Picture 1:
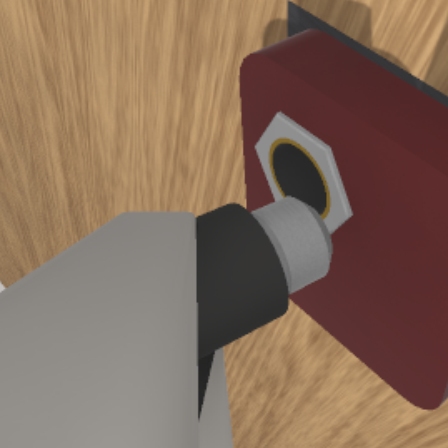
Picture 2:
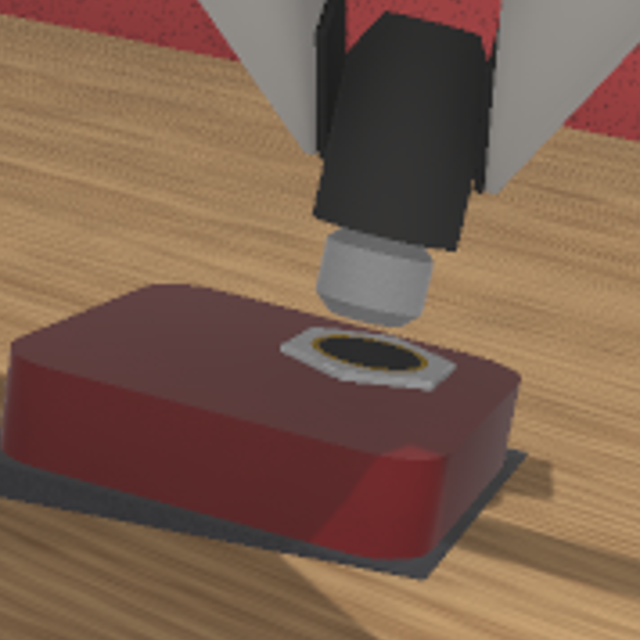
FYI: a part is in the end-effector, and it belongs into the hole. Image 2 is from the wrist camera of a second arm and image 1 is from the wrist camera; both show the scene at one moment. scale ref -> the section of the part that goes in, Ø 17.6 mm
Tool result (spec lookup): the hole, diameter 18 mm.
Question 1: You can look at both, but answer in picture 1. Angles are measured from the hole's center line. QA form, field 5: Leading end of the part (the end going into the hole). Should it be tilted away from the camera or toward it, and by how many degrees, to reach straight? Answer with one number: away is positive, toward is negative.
4°
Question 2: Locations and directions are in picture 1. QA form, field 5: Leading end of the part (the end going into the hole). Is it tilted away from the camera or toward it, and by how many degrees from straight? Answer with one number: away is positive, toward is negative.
-4°
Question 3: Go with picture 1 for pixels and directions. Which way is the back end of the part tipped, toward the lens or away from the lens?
Away from the lens
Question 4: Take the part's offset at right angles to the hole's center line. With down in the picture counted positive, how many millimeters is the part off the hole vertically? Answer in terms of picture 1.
11.0 mm
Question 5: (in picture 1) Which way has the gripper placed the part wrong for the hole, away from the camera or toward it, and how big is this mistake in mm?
Toward the camera, 11.2 mm.
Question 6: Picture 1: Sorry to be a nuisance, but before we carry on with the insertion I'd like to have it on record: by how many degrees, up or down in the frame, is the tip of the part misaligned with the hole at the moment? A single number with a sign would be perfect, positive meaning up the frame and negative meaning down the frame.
-7°
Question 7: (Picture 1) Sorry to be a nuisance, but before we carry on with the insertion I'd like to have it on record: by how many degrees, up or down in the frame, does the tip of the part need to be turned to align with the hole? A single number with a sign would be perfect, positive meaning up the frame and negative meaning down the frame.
+7°
